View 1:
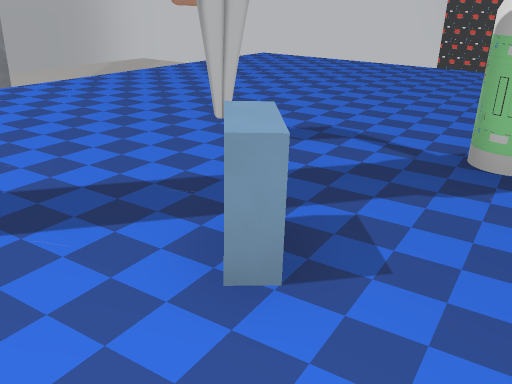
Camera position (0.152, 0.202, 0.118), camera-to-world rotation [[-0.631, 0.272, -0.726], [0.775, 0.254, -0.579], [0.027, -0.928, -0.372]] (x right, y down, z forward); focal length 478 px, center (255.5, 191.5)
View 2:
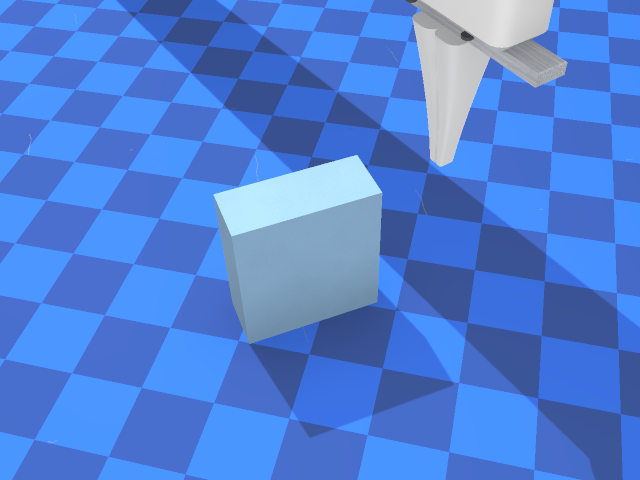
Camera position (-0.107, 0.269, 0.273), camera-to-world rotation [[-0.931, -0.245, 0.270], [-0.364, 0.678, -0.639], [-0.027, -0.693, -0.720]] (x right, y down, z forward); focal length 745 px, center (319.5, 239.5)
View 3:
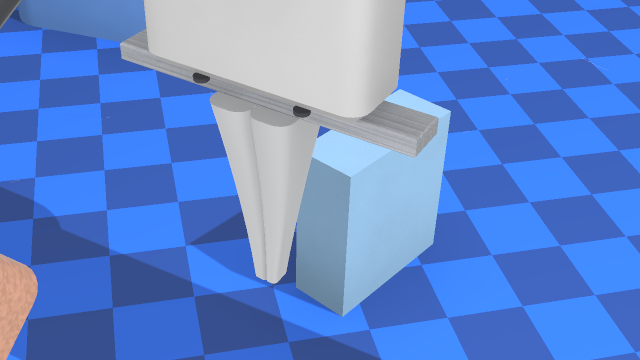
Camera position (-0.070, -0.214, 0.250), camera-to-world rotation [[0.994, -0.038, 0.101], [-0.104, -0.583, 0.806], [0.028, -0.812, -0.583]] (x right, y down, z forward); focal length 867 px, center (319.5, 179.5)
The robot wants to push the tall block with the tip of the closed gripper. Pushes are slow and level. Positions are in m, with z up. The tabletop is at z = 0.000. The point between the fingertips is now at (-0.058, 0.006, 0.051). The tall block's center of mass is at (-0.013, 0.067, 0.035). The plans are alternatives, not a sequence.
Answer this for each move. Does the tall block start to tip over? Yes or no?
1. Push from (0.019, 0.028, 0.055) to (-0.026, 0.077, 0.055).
Yes
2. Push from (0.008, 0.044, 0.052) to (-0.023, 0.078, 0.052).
Yes
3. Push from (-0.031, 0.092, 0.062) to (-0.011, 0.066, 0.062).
Yes
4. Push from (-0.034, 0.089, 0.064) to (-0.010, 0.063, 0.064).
Yes
